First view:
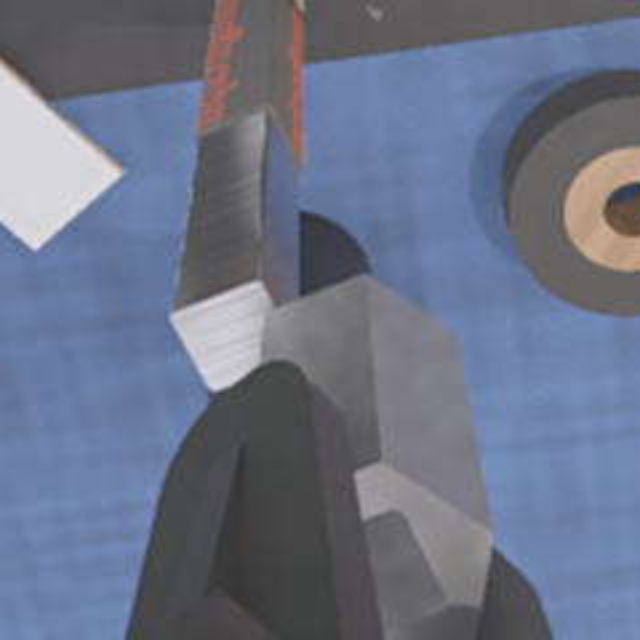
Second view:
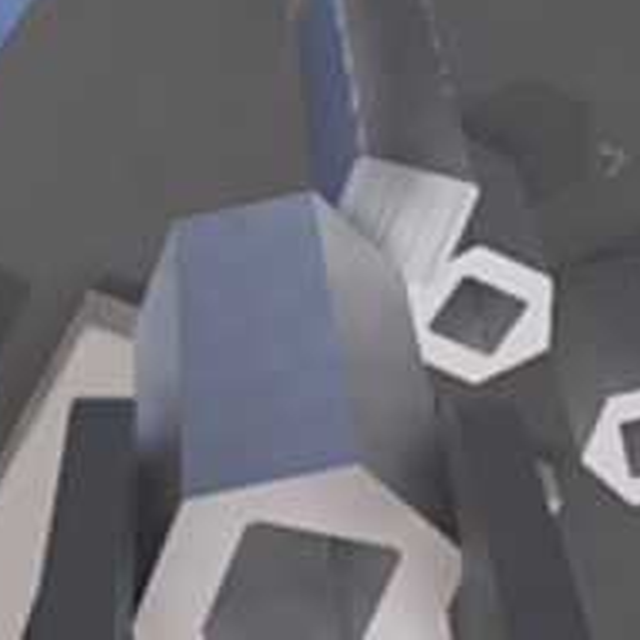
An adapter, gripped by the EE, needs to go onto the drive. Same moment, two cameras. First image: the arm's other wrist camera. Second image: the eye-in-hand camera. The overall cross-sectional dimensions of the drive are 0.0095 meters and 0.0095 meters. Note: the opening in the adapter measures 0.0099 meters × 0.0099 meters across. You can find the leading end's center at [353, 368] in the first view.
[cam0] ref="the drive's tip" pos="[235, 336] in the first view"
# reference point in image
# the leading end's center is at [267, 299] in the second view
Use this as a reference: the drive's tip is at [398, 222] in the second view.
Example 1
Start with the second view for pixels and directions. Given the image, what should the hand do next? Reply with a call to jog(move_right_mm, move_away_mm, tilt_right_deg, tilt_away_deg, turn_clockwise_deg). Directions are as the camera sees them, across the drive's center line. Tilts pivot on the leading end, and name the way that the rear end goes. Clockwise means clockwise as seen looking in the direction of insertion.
jog(10.4, -5.0, -2, -2, 0)

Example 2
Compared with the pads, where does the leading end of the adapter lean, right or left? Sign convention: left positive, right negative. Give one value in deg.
3
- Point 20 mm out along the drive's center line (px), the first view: [222, 509]
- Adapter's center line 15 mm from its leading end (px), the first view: [360, 489]
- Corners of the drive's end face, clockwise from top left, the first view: [168, 315], [259, 279], [301, 358], [211, 392]
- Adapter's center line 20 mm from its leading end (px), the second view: [294, 537]
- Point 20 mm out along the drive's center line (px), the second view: [440, 442]
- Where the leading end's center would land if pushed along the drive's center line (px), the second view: [267, 293]
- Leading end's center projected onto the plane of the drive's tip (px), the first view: [352, 364]
